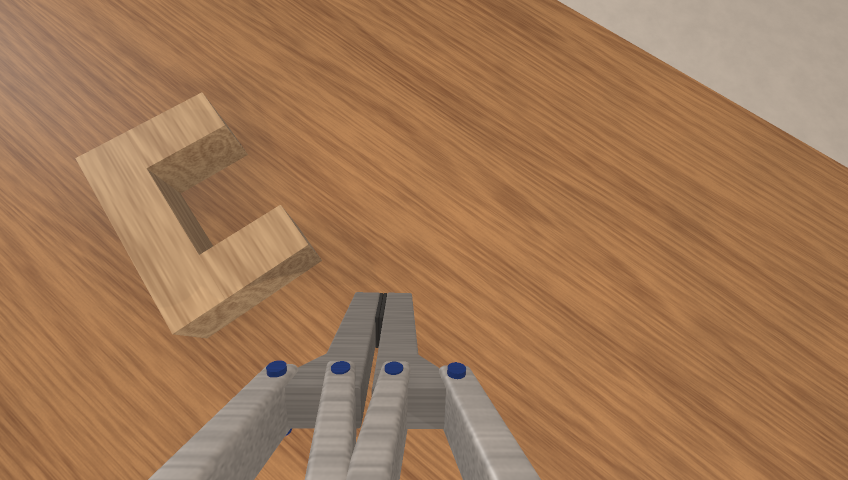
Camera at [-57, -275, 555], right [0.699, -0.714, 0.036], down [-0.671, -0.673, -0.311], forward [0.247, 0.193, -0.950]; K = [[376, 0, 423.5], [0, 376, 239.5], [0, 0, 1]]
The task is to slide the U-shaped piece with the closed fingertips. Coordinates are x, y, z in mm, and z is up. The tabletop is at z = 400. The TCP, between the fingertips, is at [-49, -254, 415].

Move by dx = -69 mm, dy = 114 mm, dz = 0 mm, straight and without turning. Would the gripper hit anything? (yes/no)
yes
